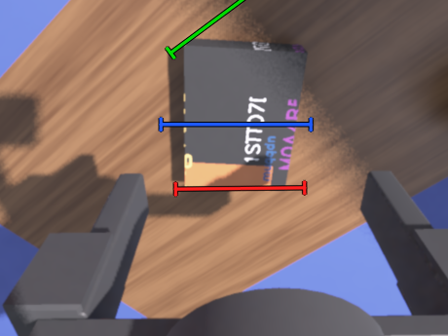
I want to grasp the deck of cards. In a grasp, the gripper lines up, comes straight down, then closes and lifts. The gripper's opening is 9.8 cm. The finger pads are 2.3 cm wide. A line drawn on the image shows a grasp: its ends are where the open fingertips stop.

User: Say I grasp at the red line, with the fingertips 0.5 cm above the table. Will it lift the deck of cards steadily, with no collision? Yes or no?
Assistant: No
